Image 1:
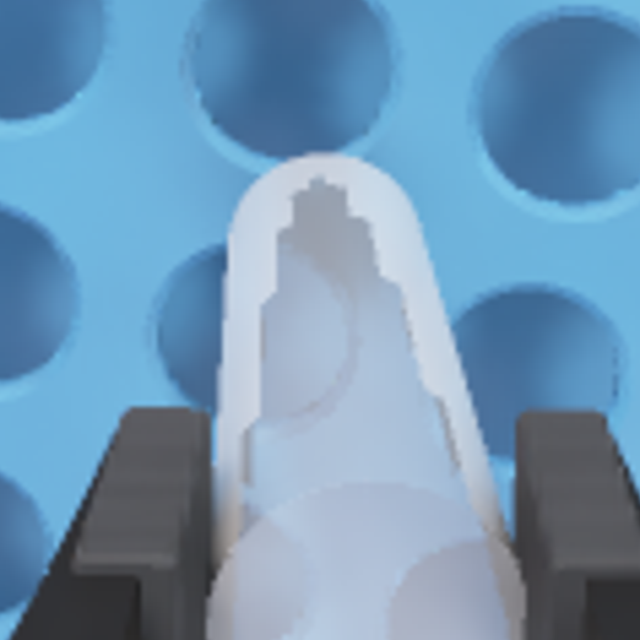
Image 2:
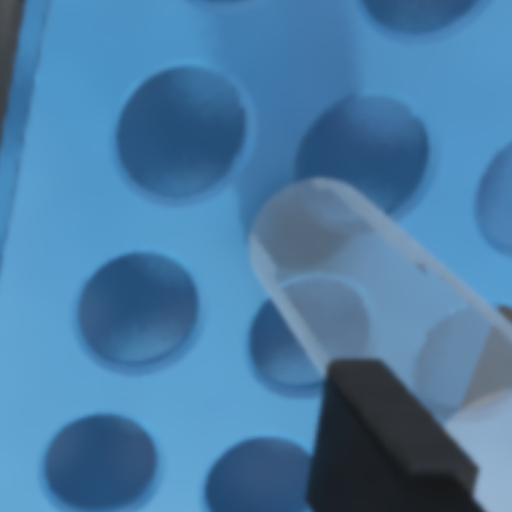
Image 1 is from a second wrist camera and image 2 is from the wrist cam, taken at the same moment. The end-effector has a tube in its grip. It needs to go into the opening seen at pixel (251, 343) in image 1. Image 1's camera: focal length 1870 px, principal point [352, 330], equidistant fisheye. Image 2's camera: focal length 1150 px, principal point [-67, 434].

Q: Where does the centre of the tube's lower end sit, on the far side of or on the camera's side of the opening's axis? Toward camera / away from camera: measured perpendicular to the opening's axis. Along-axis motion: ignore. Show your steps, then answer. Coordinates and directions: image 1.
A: Image 1: tip at [324, 245], opening at [251, 343]
Image 2: tip at [310, 238], opening at [366, 163]
Let g be the gap along the axis, d the offset away from image 1's camera, and s the offset to the right in image 1
s ≈ 6.7 mm
In image 1 it looks -12.2 mm out along the axis: 0.33 g + 0.94 d - 0.05 s = -12.2
In image 2 it looks 0.4 mm out along the axis: 0.4 g - 0.37 d - 0.84 s = 0.4
Solving: g = 2.6 mm, d = -13.5 mm
So: Camera's side
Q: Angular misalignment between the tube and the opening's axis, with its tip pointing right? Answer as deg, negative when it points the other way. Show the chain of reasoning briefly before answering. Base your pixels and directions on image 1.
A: Tip at [324, 245]
50 mm back along its center line: [343, 409]
If it were straight, that would be at [312, 402]
The difference has a component of 31.9 px right
At about 11.55 px/mm, that's 31.9 / 11.55 = 2.8 mm
Its back end leans asin(2.8 / 50) = 3° that way, so its tip points left
So: -3
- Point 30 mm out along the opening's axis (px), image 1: [234, 439]
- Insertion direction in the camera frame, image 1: [0.01, -0.31, 0.95]
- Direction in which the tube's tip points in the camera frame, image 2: [0.05, -0.43, 0.90]
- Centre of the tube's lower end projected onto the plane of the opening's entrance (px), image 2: [306, 234]
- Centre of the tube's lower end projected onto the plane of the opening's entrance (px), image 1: [325, 239]
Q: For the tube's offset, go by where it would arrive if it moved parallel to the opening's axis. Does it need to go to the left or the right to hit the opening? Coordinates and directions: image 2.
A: right
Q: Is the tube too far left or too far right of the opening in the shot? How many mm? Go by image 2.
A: Left, 8.5 mm
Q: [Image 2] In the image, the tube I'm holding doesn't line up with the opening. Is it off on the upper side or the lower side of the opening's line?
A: lower
